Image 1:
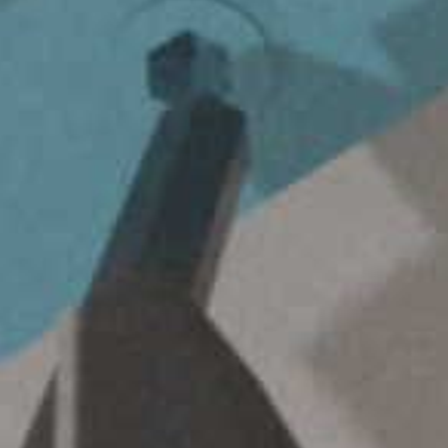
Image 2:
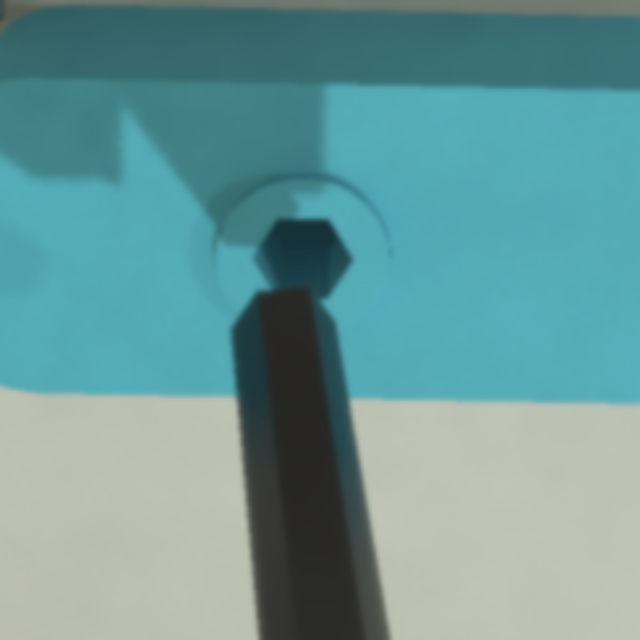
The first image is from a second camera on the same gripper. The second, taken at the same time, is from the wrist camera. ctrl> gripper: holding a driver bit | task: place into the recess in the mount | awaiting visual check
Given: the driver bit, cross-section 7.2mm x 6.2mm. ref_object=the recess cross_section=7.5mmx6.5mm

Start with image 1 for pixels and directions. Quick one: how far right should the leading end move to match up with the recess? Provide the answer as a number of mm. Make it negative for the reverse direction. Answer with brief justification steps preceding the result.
Leading end at (206, 133), recess at (189, 72)
Gap along the axis ≈ 9.4 mm
Pushed straight in, it lands at (199, 66)
Its miss has a component of 11.0 px right
Scale that way ≈ 12.84 px/mm
Offset = 11.0 / 12.84 = 0.9 mm
=> -0.9
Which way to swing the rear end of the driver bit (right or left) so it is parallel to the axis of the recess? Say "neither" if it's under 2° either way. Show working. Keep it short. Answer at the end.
Leading end at (206, 133)
10 mm back along its center line: (182, 203)
If it were straight, that would be at (215, 216)
The difference has a component of 32.4 px left
At about 14.98 px/mm, that's 32.4 / 14.98 = 2.2 mm
Its rear end leans asin(2.2 / 10) = 13° that way, so its leading end points right
=> Right
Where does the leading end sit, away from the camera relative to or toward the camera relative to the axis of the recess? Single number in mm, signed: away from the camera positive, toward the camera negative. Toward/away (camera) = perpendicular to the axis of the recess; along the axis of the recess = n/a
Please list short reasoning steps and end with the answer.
Image 1: leading end at (206, 133), recess at (189, 72)
Image 2: leading end at (282, 321), recess at (302, 258)
Let g be the gap along the axis, d the offset away from image 1's camera, and s the offset to the right in image 1
s ≈ 0.9 mm
In image 1 it looks 4.3 mm out along the axis: 0.5 g + 0.87 d - 0.01 s = 4.3
In image 2 it looks 4.3 mm out along the axis: 0.45 g - 0.81 d - 0.37 s = 4.3
Solving: g = 9.4 mm, d = -0.5 mm
=> -0.5
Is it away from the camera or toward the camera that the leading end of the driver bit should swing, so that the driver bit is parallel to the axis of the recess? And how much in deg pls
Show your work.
Leading end at (206, 133)
10 mm back along its center line: (182, 203)
If it were straight, that would be at (215, 216)
The difference has a component of 13.6 px toward the camera
At about 13.41 px/mm, that's 13.6 / 13.41 = 1.0 mm
Its rear end leans asin(1.0 / 10) = 6° that way, so its leading end points away from the camera
=> Toward, 6°
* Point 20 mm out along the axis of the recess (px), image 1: (204, 229)
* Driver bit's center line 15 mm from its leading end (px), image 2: (303, 482)
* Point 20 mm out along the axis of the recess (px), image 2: (288, 404)
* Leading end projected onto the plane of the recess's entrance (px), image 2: (289, 258)
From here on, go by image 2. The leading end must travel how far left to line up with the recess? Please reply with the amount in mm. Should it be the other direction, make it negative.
-1.0
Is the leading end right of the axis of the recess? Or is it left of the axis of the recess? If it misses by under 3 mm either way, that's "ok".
ok
